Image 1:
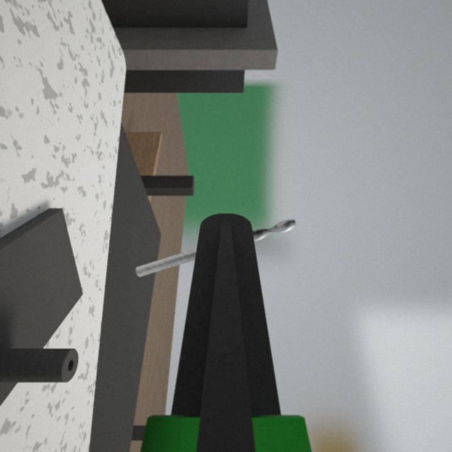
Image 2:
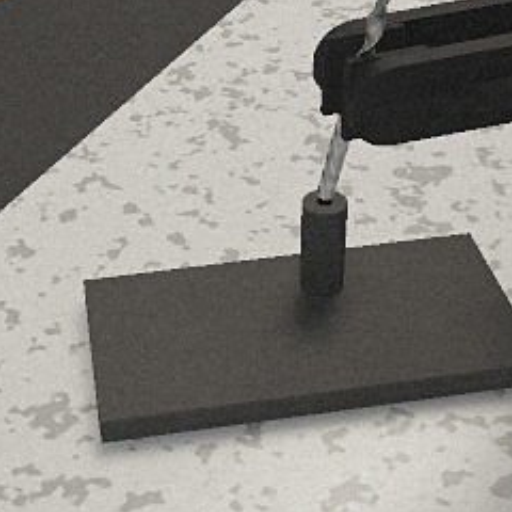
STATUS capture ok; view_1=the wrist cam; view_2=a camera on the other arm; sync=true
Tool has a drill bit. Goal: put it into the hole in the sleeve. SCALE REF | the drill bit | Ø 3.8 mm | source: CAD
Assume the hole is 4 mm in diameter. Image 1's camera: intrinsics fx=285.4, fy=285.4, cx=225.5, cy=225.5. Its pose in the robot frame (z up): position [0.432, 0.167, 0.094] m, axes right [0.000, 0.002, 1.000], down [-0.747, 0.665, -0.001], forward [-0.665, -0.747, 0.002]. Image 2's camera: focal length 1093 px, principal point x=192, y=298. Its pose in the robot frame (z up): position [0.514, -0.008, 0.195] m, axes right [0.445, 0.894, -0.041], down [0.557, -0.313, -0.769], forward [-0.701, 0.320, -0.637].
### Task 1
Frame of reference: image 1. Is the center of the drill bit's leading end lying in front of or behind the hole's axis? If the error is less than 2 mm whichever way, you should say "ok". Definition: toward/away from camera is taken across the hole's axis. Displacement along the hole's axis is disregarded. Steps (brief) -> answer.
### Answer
Image 1: leading end at x=138, y=272, hole at x=71, y=365
Image 2: leading end at x=325, y=193, hole at x=324, y=201
Let g be the gap along the axis, d the offset away from image 1's camera, and s the offset downward in image 1
s ≈ -33.1 mm
In image 1 it looks 15.6 mm out along the axis: 0.9 g + 0.43 d + 0.06 s = 15.6
In image 2 it looks 0.0 mm across the axis (right is positive): -0.89 d + 0.45 s = 0.0
Solving: g = 27.5 mm, d = -16.7 mm
Answer: in front
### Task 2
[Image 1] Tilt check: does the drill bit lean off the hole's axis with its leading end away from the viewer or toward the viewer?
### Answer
away
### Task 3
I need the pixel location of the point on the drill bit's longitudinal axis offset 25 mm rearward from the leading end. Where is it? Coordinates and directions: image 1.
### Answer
x=200, y=252
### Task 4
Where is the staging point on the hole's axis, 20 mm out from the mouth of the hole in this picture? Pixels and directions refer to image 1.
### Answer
x=123, y=364
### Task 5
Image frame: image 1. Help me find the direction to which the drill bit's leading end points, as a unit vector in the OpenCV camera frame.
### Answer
[-0.93, 0.30, 0.19]
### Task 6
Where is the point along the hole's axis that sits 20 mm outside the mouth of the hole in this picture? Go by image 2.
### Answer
x=327, y=133
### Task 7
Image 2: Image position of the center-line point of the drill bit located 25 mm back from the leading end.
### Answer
x=347, y=118
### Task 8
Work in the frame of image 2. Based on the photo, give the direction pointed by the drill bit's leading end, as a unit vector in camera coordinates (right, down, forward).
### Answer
[-0.07, 0.50, 0.86]
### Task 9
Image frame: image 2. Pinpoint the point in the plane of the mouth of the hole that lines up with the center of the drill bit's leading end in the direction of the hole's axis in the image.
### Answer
x=320, y=292
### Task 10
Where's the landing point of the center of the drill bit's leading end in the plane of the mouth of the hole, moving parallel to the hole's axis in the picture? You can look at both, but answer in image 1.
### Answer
x=63, y=272
